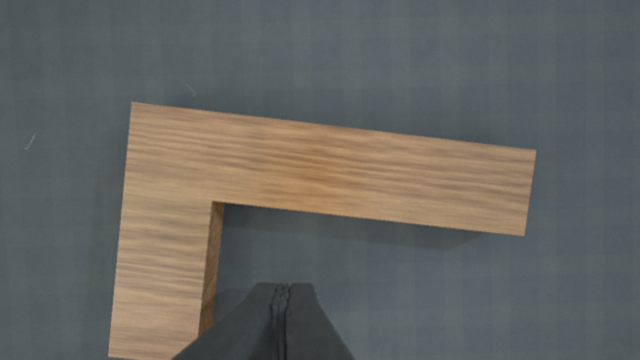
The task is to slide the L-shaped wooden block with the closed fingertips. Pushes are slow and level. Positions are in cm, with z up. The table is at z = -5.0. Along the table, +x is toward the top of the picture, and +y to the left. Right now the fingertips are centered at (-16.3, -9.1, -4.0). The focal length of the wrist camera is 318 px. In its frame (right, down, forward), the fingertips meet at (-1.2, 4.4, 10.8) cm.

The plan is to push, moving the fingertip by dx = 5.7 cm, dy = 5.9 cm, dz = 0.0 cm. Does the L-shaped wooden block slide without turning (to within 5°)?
No.

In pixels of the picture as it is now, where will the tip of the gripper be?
(103, 139)
